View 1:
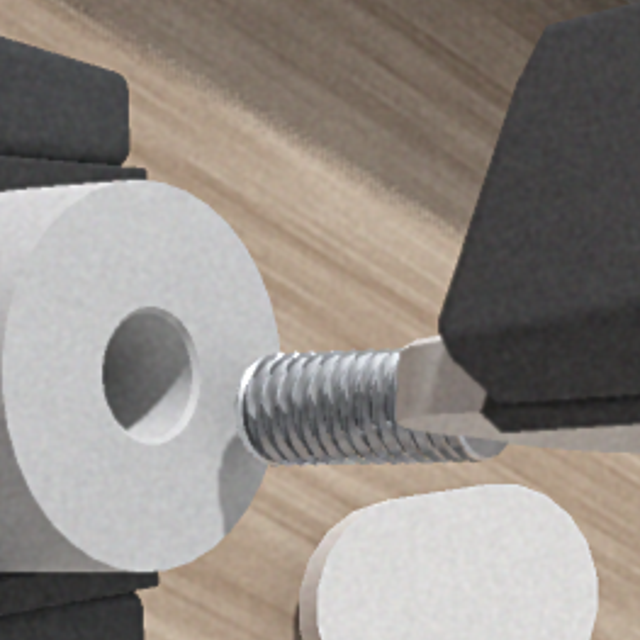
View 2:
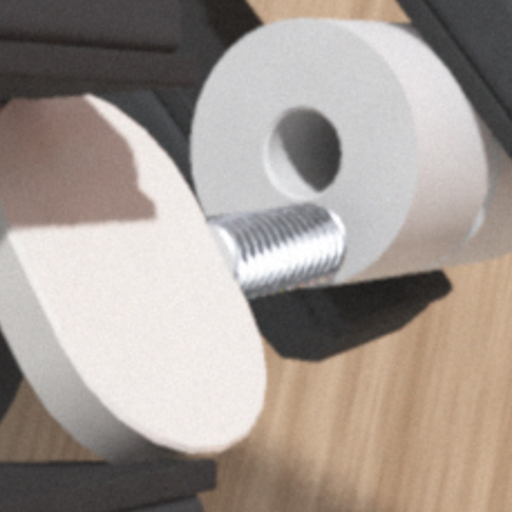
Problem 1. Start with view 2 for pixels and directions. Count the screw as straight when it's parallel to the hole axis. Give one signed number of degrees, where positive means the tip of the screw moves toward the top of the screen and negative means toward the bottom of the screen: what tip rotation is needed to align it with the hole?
-2

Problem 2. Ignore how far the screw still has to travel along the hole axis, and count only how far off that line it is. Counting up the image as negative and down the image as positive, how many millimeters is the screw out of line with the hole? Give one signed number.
+6.6 mm

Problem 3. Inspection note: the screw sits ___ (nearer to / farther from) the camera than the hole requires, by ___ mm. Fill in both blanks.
Nearer to, 1.6 mm

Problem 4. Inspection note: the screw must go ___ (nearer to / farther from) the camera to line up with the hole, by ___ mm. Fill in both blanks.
Farther from, 1.6 mm

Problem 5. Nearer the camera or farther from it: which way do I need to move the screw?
Farther from it.
